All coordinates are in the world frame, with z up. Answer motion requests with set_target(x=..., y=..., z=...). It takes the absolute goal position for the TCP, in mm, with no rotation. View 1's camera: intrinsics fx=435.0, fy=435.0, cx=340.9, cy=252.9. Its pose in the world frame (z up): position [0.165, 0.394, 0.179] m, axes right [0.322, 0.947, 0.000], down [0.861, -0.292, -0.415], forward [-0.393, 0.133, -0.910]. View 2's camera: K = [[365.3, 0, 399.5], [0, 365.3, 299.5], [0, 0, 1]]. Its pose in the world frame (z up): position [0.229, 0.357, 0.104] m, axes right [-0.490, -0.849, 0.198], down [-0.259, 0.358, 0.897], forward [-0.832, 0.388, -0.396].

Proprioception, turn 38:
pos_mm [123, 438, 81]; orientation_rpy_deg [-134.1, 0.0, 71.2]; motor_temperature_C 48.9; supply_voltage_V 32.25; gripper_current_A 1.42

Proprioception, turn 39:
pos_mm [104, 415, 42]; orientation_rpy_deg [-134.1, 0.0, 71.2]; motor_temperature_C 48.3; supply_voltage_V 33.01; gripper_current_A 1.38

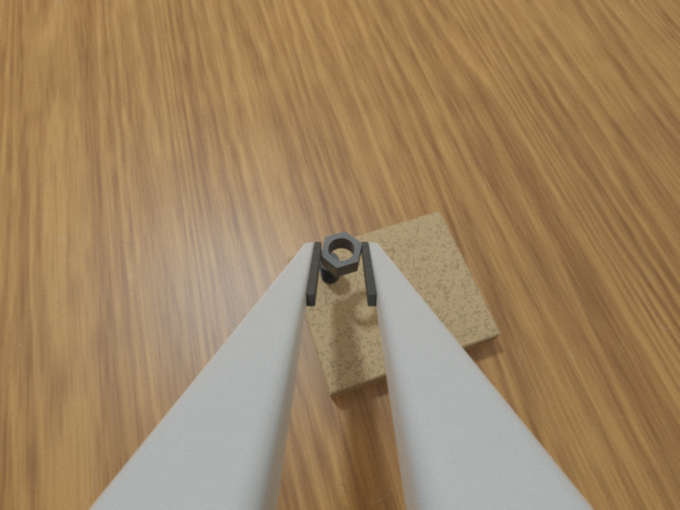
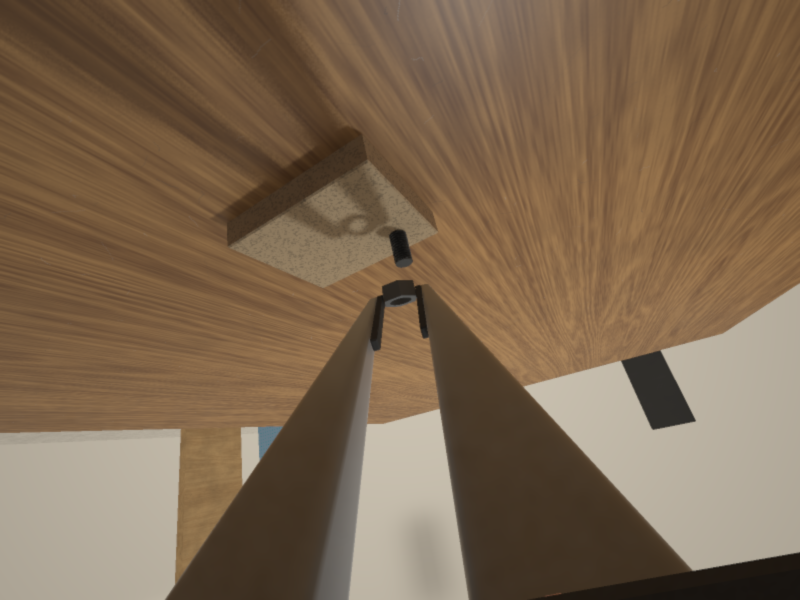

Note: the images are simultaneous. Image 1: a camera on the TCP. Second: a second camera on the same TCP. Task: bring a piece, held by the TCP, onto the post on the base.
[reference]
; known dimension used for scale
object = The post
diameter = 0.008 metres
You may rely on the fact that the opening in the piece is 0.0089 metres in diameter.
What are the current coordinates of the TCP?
[104, 415, 42]
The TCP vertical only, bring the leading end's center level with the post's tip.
set_target(x=104, y=415, z=30)
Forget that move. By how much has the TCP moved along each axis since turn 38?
[-19, -23, -39]
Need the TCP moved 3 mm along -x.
set_target(x=101, y=415, z=42)
